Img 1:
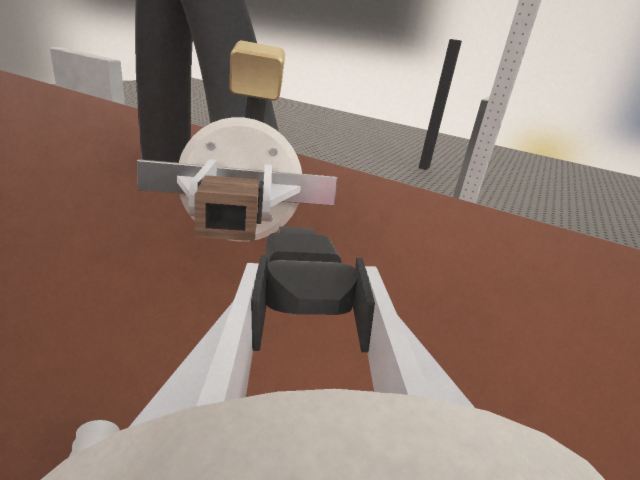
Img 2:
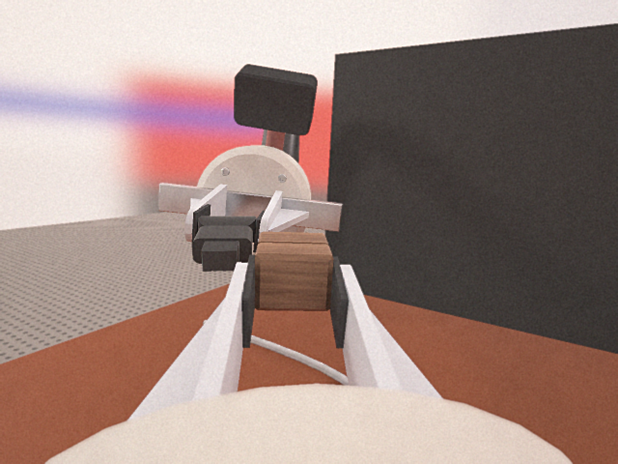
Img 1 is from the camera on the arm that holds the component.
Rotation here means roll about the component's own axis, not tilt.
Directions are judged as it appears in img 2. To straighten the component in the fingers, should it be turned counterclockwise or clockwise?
clockwise
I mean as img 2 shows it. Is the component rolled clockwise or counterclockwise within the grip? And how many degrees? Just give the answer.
4 deg counterclockwise
